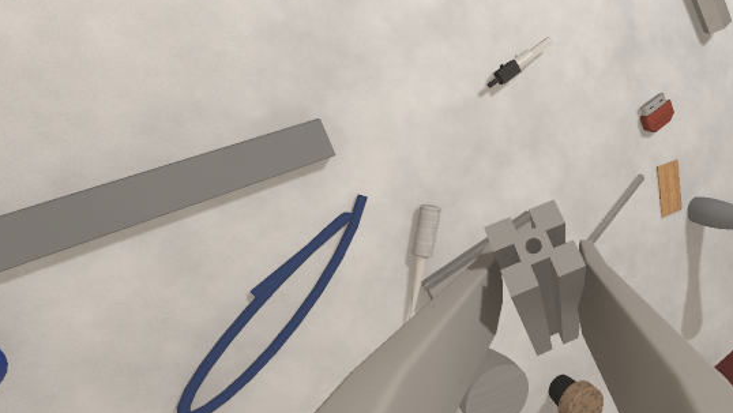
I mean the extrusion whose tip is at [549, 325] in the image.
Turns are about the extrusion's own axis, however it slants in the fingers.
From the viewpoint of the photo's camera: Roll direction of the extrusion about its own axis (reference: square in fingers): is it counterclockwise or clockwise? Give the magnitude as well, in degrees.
23° counterclockwise
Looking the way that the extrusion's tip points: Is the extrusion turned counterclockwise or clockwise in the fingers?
counterclockwise
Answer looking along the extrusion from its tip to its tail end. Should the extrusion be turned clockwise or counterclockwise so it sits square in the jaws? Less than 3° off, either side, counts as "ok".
counterclockwise
